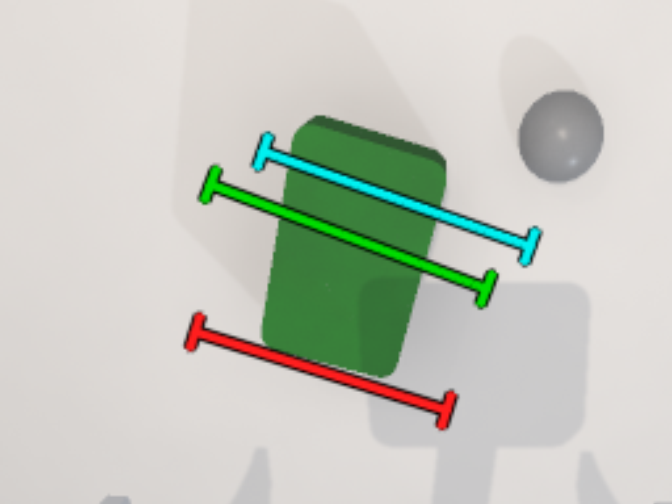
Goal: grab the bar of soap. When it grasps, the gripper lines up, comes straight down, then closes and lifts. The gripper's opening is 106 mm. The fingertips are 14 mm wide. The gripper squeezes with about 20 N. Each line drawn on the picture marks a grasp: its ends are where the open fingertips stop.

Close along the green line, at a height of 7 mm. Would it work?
Yes
